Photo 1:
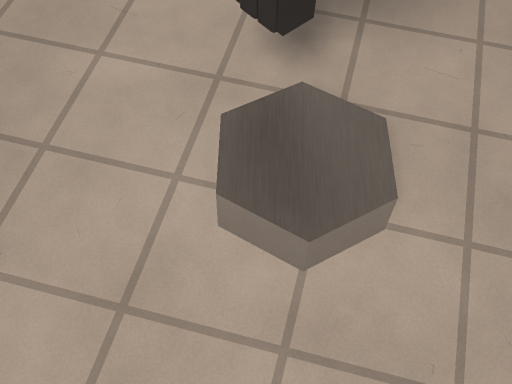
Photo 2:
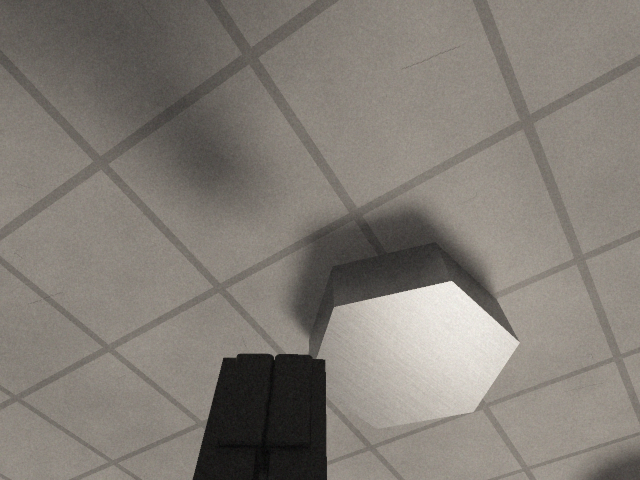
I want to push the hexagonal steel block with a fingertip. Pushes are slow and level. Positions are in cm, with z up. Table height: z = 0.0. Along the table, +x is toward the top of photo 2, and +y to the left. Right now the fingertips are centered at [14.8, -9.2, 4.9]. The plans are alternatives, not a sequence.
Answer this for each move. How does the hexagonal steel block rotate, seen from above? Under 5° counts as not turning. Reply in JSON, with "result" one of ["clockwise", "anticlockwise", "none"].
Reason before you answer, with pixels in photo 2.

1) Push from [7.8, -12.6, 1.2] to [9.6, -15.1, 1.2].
Center of mass: [404, 341]
Path: [372, 420] to [438, 391]
Looking along the push, its line passes 3.2 cm right of the center of mass.
Pushing on the right turns it counterclockwise.
Answer: {"result": "anticlockwise"}

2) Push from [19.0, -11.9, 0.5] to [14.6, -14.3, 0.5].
Center of mass: [404, 341]
Path: [371, 166] to [430, 282]
Looking along the push, its line passes 1.8 cm left of the center of mass.
Pushing on the left turns it clockwise.
Answer: {"result": "clockwise"}

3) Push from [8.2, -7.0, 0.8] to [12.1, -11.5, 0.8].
Center of mass: [404, 341]
Path: [243, 405] to [350, 339]
Looking along the push, its line passes 1.1 cm left of the center of mass.
Pushing on the left turns it clockwise.
Answer: {"result": "clockwise"}

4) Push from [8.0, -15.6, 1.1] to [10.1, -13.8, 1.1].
Center of mass: [404, 341]
Path: [443, 415] to [406, 381]
Looking along the push, its line passes 1.2 cm left of the center of mass.
Pushing on the left turns it clockwise.
Answer: {"result": "clockwise"}

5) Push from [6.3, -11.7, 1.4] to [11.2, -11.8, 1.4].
Center of mass: [404, 341]
Path: [350, 446] to [357, 369]
Looking along the push, its line passes 1.7 cm left of the center of mass.
Pushing on the left turns it clockwise.
Answer: {"result": "clockwise"}

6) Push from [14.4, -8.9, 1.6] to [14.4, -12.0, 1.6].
Center of mass: [404, 341]
Path: [278, 307] to [368, 308]
Looking along the push, its line passes 2.0 cm left of the center of mass.
Pushing on the left turns it clockwise.
Answer: {"result": "clockwise"}
